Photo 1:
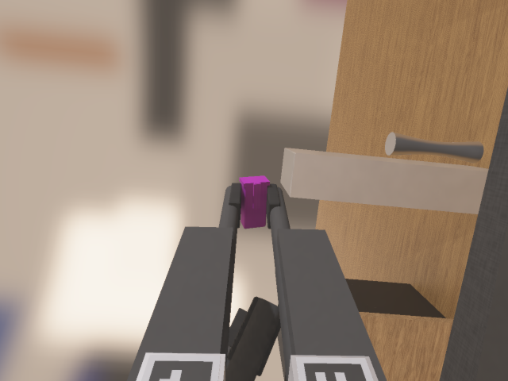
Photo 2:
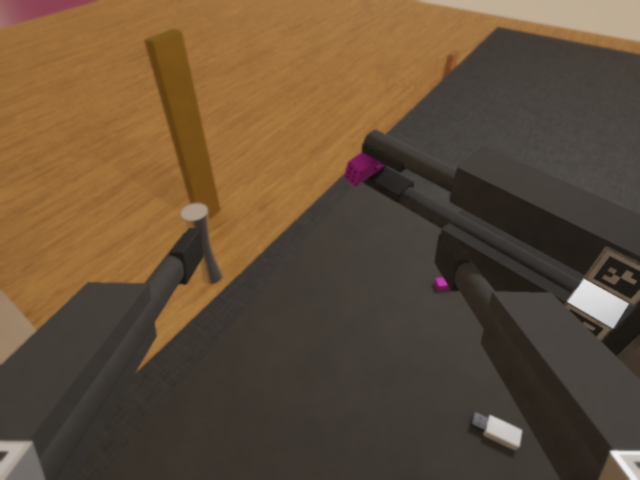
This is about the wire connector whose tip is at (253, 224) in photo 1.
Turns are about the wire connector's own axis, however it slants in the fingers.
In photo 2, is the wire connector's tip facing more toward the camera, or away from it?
toward
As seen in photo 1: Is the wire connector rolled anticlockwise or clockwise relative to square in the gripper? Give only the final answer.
anticlockwise
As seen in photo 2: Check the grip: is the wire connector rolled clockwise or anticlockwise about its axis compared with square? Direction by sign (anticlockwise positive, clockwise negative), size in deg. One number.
-16
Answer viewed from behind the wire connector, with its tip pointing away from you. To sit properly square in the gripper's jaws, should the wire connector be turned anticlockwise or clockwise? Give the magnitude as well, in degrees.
clockwise, 16 degrees
